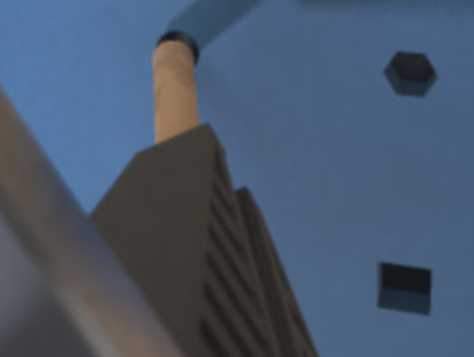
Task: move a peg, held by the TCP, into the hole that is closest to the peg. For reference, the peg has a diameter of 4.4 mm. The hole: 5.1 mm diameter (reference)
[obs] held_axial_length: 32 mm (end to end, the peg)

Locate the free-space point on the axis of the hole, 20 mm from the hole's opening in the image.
(117, 128)
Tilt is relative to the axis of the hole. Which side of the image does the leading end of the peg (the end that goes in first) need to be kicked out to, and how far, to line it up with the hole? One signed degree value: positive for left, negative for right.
-19°
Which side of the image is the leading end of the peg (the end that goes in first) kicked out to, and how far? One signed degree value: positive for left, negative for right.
19°
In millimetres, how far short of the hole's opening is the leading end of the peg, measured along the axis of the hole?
2 mm
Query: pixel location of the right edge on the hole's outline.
(199, 54)
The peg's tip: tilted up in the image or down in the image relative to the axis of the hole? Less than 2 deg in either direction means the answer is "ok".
Up
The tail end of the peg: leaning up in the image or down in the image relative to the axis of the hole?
Down
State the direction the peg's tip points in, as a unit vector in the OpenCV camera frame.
[0.00, -0.40, 0.92]
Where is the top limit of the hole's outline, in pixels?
(177, 30)
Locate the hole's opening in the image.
(177, 51)
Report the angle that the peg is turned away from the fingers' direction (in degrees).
0
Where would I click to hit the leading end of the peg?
(172, 56)
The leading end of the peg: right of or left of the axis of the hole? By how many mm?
0 mm
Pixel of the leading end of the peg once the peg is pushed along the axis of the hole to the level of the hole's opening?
(177, 50)
